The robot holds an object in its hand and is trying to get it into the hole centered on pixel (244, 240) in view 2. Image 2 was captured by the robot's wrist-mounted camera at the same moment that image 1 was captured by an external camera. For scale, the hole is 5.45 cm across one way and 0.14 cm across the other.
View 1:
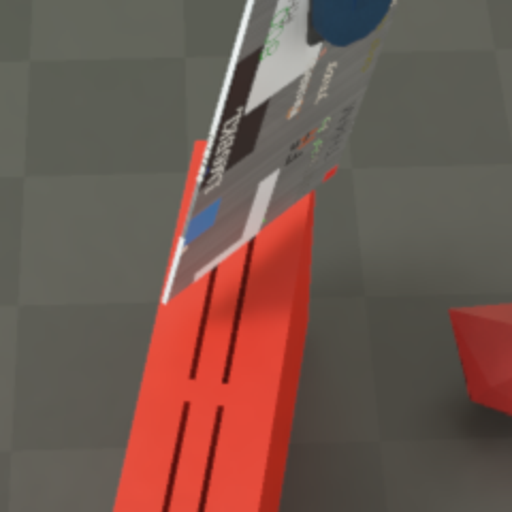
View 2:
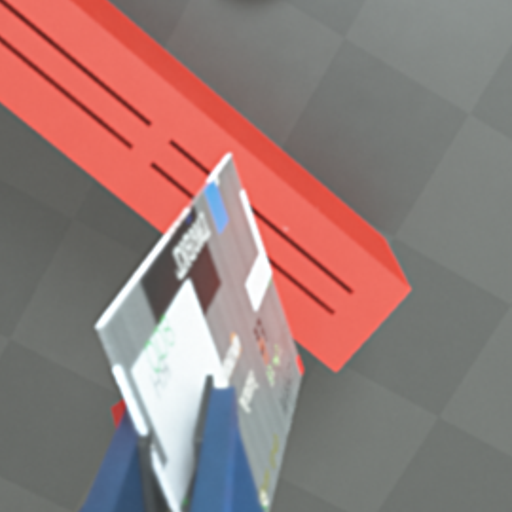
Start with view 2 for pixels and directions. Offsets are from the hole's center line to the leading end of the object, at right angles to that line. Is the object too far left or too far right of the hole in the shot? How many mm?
Right, 5 mm
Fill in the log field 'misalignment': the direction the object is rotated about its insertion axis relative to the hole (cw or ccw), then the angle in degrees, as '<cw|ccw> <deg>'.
cw 33
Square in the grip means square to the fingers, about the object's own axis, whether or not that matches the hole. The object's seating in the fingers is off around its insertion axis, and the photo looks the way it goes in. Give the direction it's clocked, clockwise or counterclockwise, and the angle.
counterclockwise, 14°
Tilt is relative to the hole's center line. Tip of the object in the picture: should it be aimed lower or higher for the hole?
lower
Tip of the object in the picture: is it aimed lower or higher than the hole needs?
higher
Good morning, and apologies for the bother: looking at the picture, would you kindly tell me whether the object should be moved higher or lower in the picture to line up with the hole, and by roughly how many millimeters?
Higher, by 5 mm
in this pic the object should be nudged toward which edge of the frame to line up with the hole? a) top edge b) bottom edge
a
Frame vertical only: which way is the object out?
Toward the bottom
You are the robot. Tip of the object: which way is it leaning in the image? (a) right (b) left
a
